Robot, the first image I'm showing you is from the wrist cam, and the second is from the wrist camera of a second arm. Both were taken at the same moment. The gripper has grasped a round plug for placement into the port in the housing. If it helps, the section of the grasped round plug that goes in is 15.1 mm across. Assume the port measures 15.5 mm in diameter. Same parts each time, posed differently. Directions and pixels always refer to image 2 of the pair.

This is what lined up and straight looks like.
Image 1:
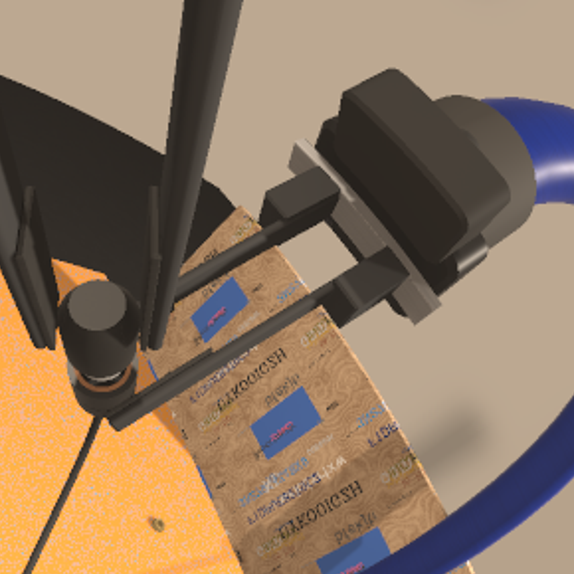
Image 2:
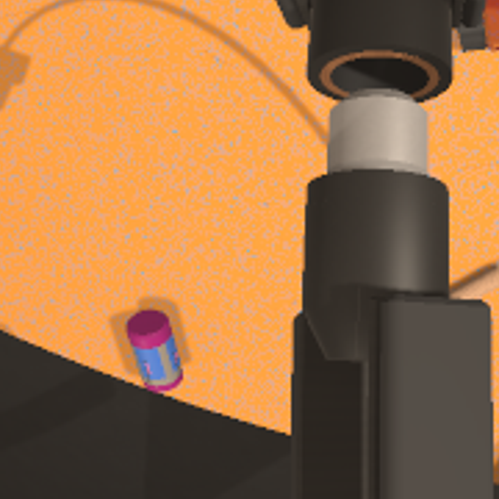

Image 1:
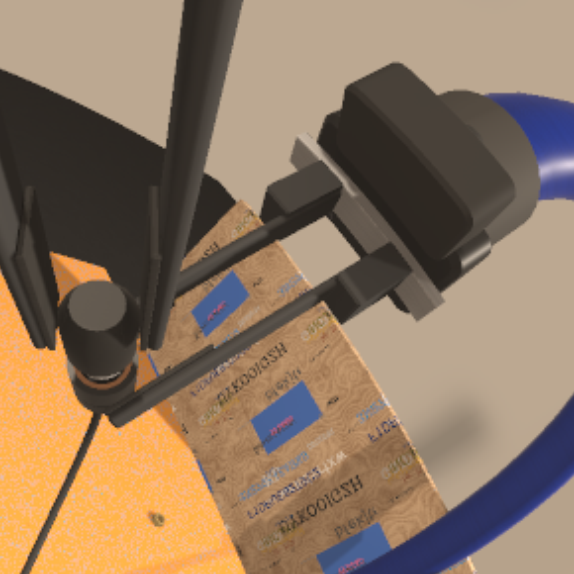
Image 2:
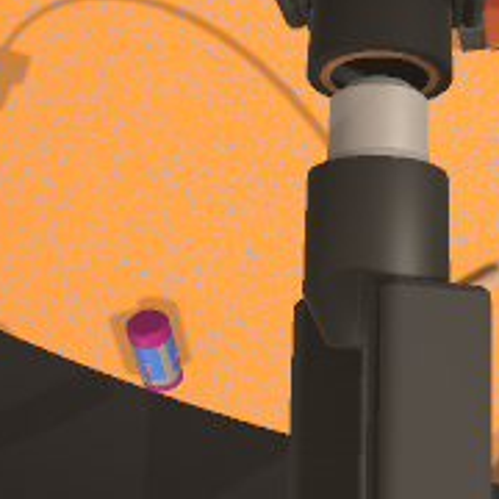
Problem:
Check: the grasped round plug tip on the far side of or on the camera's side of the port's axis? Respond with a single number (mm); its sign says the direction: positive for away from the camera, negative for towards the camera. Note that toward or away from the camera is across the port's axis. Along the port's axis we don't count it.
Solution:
0
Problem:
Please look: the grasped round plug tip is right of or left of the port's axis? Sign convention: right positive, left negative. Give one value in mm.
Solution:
0
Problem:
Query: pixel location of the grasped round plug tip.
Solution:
(379, 91)
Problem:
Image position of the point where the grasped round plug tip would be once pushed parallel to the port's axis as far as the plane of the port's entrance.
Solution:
(379, 78)
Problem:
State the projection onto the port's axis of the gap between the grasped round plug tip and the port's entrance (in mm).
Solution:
2
